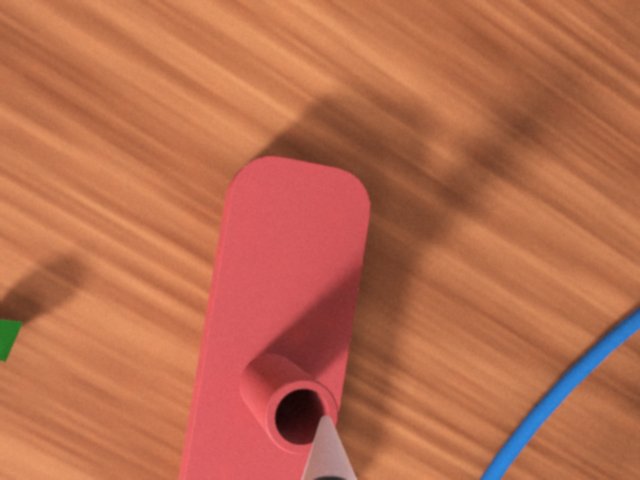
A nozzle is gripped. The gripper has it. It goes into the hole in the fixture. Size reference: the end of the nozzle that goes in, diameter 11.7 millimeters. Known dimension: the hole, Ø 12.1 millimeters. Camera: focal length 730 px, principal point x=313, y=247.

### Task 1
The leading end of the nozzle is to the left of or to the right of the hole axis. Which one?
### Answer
Right
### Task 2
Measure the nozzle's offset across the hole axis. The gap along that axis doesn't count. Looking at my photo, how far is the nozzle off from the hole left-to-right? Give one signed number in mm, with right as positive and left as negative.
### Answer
+4 mm
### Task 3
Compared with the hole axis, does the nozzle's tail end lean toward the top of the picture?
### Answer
No
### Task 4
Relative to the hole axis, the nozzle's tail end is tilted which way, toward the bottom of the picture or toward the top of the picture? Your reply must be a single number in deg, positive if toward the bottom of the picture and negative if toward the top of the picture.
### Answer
9
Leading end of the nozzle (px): x=326, y=420
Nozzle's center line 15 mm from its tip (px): x=327, y=450
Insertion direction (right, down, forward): [-0.23, 0.01, 0.97]
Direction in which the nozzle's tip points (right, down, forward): [0.00, -0.14, 0.99]
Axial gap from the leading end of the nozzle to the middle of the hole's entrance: 4 mm
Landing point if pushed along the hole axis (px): x=321, y=416
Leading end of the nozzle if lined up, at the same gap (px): x=306, y=420
